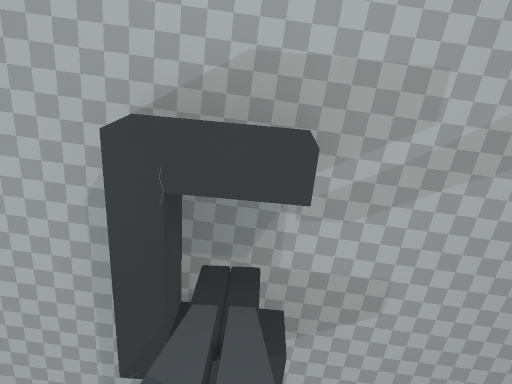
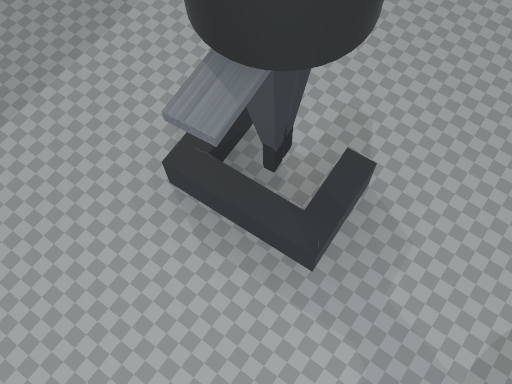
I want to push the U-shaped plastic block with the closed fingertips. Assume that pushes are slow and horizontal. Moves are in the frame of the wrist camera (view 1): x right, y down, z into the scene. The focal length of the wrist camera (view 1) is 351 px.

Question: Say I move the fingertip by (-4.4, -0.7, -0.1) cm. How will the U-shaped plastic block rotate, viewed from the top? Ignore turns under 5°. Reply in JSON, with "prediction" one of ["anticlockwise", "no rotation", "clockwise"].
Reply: {"prediction": "no rotation"}
